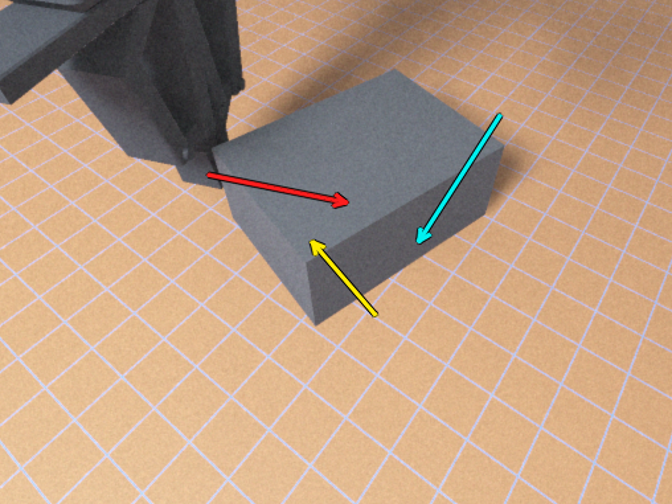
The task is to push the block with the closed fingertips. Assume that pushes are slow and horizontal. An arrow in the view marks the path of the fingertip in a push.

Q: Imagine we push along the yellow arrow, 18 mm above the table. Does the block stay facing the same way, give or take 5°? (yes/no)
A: no
